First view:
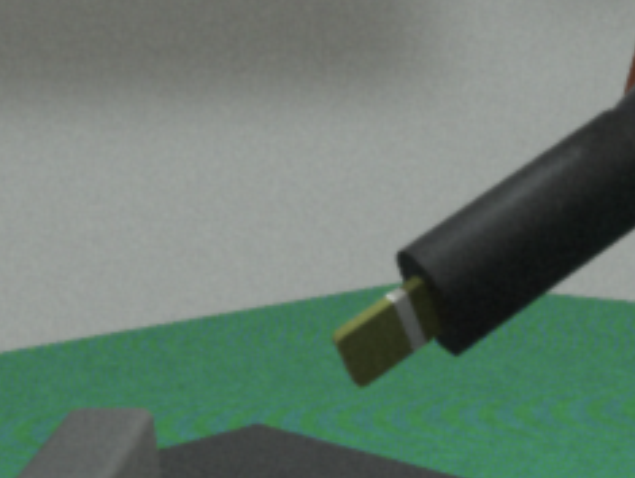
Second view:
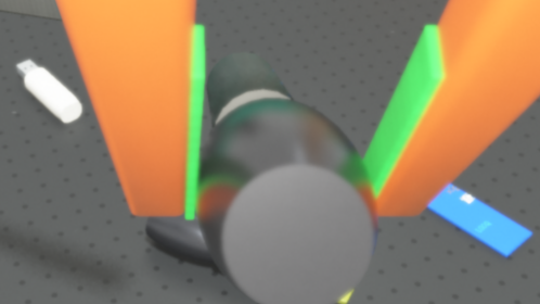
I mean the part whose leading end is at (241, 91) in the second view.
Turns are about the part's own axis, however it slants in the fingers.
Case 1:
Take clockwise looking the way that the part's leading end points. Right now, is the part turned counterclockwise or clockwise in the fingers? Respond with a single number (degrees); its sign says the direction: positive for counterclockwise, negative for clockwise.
18
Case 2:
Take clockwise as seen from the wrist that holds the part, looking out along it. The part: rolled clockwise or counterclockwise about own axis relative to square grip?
counterclockwise
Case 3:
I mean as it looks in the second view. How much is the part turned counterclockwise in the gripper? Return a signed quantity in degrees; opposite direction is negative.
18
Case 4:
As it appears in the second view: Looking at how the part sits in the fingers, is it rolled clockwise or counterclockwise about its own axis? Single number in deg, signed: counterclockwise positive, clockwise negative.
18
